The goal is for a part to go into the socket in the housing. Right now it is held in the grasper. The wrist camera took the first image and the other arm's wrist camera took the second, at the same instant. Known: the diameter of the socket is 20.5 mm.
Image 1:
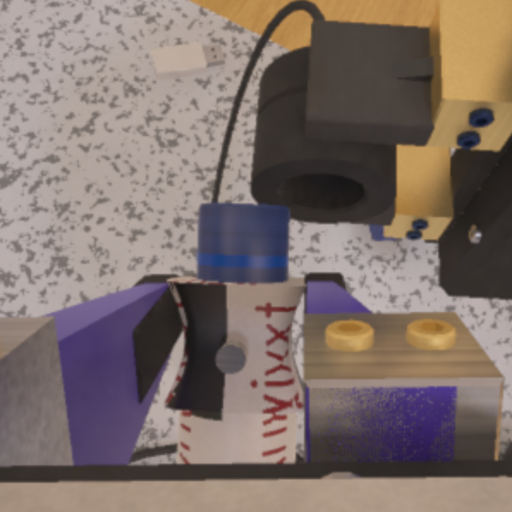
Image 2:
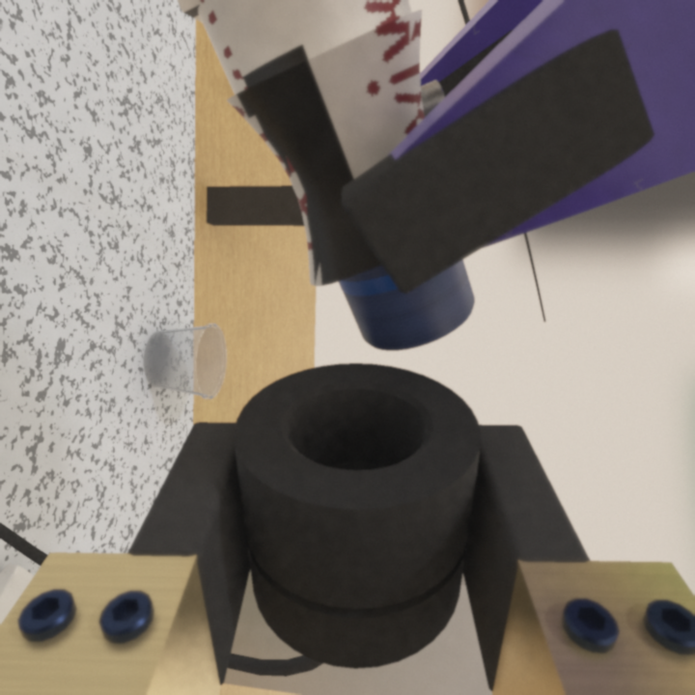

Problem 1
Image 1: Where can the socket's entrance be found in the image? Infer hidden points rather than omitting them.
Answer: (323, 195)

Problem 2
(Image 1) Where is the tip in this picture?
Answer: (244, 205)

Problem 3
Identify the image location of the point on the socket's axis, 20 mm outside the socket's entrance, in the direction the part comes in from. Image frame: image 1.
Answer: (319, 273)

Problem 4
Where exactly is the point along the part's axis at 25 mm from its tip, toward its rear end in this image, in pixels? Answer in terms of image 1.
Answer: (241, 319)

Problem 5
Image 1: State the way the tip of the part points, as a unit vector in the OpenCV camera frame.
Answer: [0.03, -1.00, -0.02]

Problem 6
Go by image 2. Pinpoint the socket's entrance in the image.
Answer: (356, 420)

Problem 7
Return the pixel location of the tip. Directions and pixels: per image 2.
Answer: (418, 319)

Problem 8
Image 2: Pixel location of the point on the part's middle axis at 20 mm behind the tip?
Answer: (377, 209)

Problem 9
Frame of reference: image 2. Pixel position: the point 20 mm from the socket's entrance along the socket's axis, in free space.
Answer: (357, 292)

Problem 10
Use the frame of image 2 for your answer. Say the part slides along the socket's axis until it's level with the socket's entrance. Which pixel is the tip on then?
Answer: (415, 364)

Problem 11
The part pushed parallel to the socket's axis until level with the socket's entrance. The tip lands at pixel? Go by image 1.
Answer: (248, 170)

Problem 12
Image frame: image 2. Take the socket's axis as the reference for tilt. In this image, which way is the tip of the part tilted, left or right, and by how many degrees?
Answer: Right, 21 degrees

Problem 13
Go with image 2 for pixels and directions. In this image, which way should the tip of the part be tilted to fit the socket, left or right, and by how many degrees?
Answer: Left, 21 degrees

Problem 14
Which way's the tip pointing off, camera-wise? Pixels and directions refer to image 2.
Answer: Away from the camera.

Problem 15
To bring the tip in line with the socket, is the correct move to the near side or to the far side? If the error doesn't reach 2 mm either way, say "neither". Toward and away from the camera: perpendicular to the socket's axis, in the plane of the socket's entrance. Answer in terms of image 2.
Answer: Near side

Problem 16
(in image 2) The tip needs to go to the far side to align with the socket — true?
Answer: No

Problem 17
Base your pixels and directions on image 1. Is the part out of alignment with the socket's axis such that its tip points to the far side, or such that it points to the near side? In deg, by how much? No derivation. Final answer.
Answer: 21° to the near side

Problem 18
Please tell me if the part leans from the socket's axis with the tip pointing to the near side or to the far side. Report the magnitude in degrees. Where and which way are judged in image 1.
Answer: 21° to the near side
